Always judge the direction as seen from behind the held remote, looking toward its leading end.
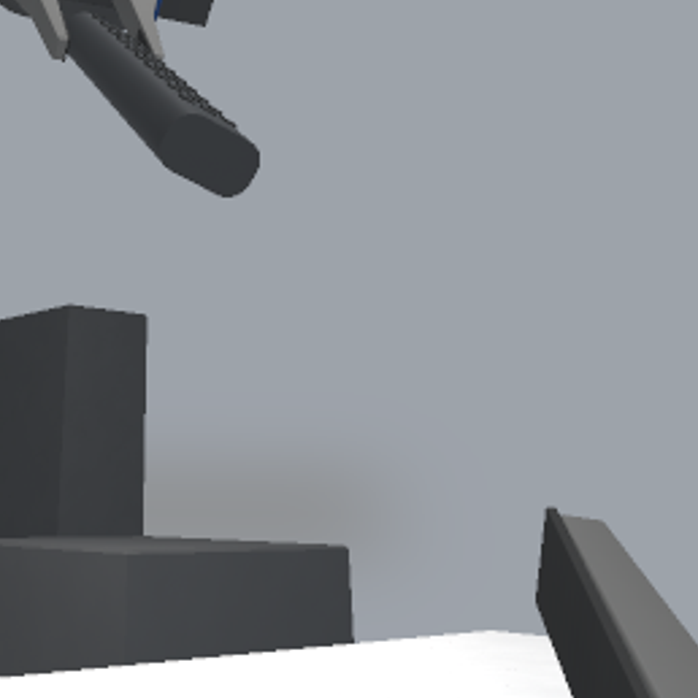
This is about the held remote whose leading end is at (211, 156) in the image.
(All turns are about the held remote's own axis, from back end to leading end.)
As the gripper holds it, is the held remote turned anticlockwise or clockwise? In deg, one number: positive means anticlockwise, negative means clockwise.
18

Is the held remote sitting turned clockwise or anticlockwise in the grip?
Anticlockwise

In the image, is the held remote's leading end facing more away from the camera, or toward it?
Toward
